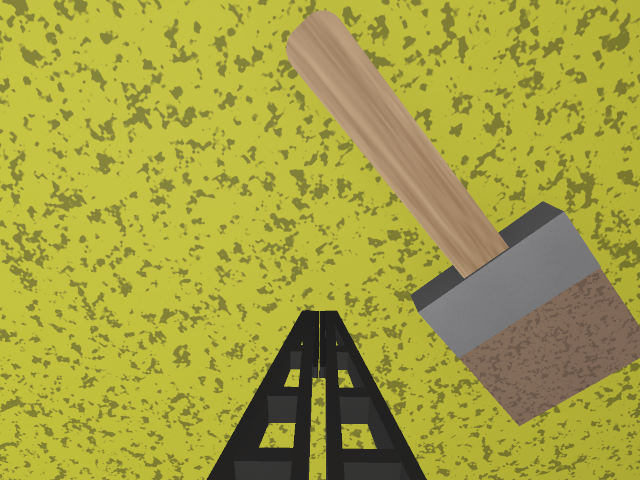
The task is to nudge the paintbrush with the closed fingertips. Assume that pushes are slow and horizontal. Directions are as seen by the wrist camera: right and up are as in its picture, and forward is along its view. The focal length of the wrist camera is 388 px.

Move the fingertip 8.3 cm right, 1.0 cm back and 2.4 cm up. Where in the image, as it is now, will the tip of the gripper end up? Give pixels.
[556, 250]

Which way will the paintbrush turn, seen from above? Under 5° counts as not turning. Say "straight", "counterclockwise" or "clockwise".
clockwise

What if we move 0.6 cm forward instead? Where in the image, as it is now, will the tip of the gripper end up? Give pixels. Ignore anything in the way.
[319, 312]

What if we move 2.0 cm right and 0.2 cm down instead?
[372, 321]

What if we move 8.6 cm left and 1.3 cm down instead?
[90, 350]
